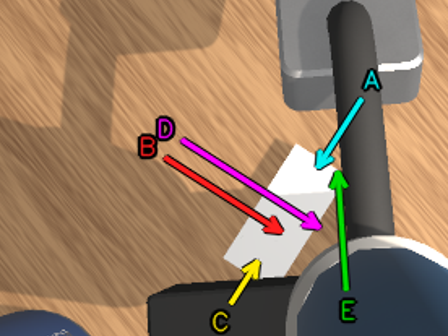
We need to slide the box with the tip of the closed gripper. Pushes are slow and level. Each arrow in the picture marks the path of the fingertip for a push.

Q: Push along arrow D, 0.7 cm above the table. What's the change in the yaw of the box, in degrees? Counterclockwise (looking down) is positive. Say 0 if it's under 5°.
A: -54
